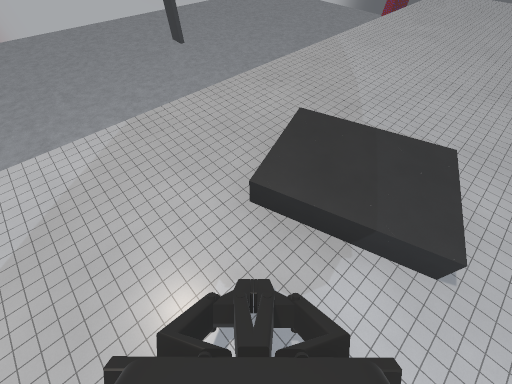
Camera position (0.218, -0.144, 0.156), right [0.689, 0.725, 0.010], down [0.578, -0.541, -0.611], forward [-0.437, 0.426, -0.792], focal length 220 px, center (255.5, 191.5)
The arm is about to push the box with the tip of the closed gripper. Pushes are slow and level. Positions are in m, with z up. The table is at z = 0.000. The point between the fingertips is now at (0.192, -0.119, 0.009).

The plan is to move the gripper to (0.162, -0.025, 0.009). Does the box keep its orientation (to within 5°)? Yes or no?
No

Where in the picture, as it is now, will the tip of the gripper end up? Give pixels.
(308, 183)

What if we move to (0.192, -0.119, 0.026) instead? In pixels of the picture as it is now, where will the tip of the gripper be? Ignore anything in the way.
(254, 280)
